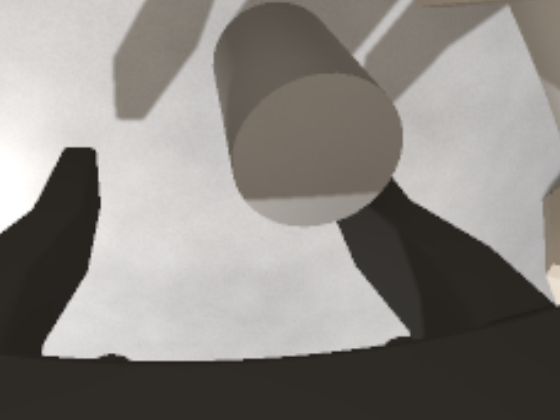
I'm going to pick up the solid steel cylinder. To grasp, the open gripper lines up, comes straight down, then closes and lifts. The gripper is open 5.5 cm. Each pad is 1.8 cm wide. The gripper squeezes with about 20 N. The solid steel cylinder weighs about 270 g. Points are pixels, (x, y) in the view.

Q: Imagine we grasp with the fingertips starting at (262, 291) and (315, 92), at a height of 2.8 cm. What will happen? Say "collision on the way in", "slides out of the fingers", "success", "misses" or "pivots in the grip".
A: collision on the way in
